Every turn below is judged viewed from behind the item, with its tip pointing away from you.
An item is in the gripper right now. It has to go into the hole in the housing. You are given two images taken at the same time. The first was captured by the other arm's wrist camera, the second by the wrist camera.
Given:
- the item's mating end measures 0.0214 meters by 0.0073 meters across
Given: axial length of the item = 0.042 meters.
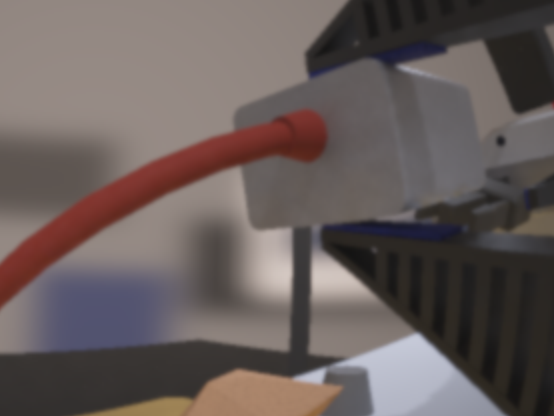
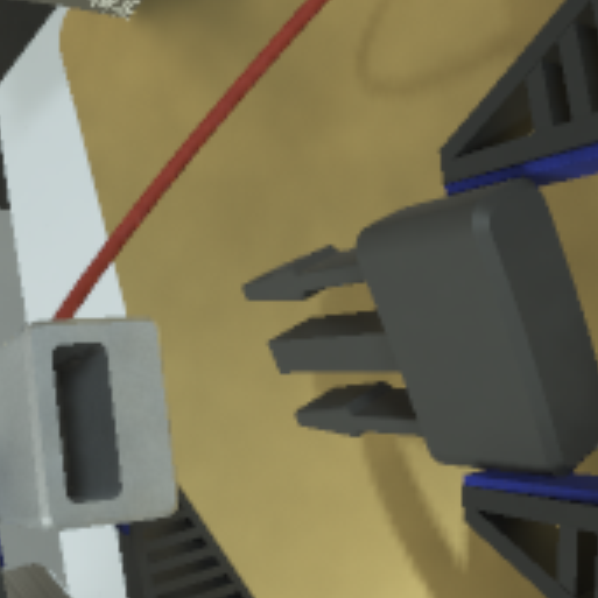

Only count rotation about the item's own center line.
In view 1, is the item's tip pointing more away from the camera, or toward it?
Toward
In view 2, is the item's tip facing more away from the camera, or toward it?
Away
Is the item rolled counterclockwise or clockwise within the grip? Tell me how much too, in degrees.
Counterclockwise, 22 degrees
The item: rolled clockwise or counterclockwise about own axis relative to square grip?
Counterclockwise
